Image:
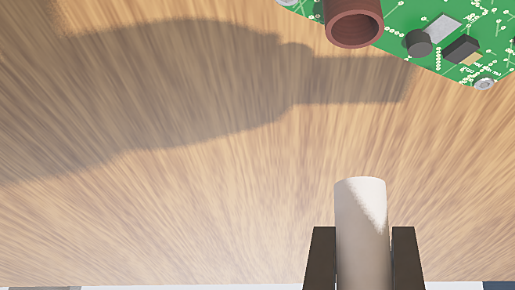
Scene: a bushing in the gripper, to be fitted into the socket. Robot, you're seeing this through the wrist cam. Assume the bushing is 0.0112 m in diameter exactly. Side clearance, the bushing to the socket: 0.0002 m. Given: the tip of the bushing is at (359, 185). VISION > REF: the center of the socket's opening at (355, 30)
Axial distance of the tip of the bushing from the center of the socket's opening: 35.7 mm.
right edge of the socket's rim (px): (378, 27)
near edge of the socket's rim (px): (353, 14)
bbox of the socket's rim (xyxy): [331, 13, 378, 45]
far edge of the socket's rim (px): (356, 45)
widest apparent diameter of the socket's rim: 48 px
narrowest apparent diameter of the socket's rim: 31 px
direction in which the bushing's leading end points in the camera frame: [-0.05, -0.86, 0.50]
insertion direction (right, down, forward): [-0.11, -0.81, 0.57]
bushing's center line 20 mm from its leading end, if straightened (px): (370, 280)
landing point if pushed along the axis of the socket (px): (344, 55)

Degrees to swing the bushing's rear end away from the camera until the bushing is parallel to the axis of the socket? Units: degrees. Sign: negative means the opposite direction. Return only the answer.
-5

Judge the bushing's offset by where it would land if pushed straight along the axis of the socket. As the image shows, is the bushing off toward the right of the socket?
No

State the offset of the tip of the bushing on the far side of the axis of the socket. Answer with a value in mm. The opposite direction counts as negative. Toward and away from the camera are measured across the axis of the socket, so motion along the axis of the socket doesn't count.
9

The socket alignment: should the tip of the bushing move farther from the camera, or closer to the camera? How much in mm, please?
closer, 9 mm

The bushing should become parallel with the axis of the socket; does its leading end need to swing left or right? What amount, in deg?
left, 4°

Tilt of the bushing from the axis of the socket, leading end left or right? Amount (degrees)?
right, 4°
